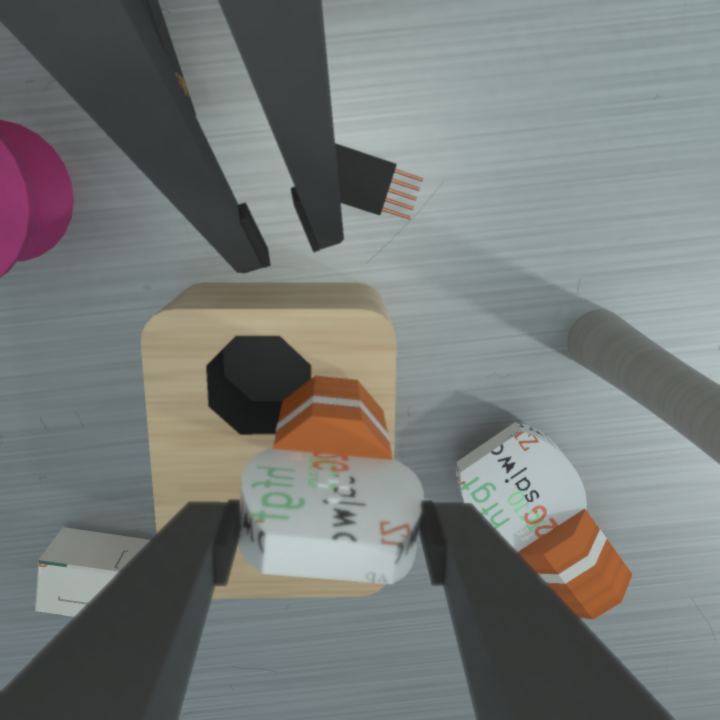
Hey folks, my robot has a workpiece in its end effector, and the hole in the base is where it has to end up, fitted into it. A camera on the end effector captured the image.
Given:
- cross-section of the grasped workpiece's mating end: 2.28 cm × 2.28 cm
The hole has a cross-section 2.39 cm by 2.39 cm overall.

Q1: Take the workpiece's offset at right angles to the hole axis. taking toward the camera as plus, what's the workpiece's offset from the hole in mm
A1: -5.2 mm

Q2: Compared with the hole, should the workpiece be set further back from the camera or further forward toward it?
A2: Further forward
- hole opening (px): (259, 386)
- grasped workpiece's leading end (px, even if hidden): (331, 423)
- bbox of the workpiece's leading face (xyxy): [282, 377, 379, 467]
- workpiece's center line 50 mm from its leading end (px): (330, 537)
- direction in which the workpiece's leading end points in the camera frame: [-0.03, -0.27, 0.96]
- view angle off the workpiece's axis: 21.4 deg
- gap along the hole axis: 2.3 mm
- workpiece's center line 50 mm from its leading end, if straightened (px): (328, 537)
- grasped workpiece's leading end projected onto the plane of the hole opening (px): (331, 419)
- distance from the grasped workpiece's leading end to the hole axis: 18.3 mm
